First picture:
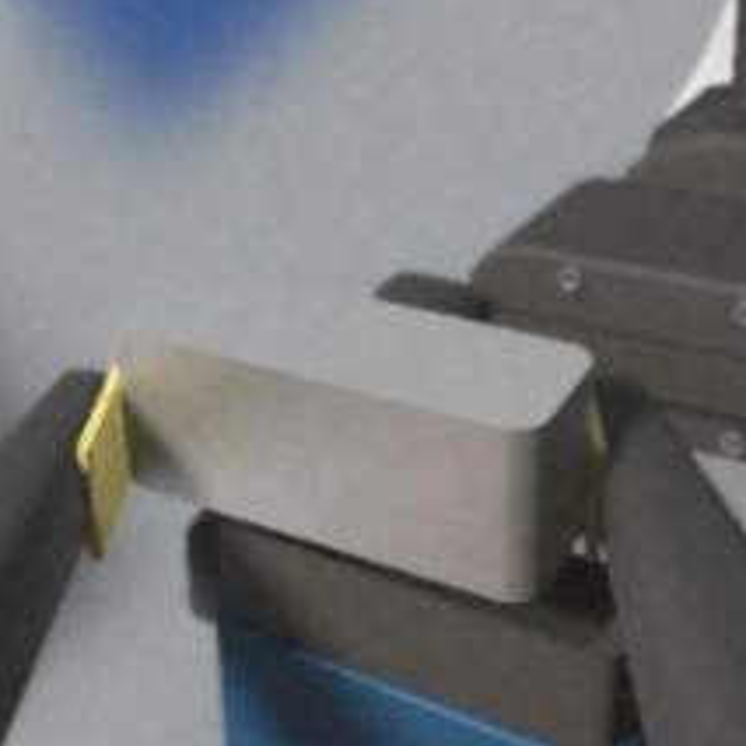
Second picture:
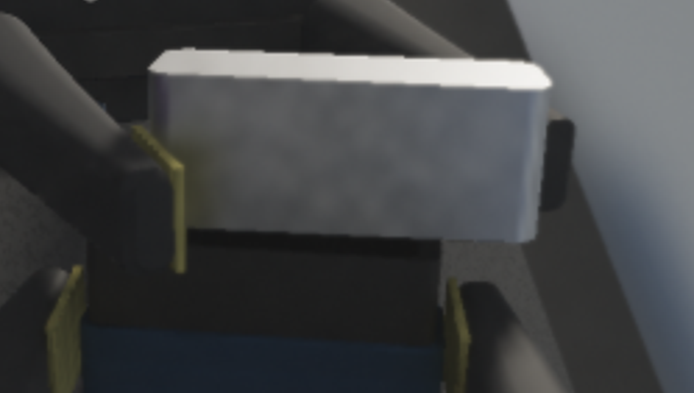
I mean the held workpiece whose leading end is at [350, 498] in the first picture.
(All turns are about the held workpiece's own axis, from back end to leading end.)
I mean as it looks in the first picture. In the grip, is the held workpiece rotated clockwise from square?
Yes
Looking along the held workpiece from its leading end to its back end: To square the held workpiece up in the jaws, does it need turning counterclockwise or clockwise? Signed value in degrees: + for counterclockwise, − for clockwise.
-27
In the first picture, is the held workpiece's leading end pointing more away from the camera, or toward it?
Away
